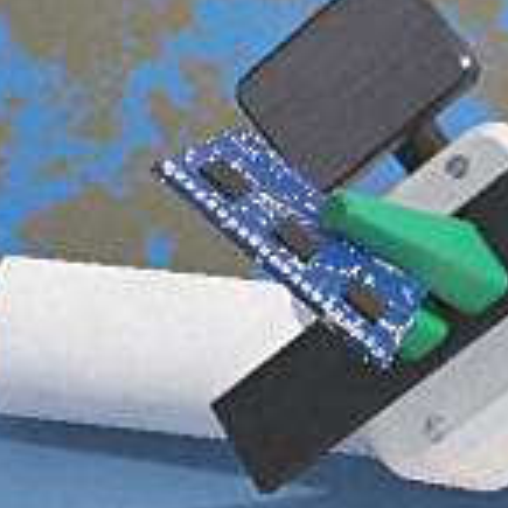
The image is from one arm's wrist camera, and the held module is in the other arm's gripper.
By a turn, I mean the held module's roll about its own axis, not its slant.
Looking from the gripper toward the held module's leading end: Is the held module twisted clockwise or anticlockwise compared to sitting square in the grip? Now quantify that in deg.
Clockwise, 10°
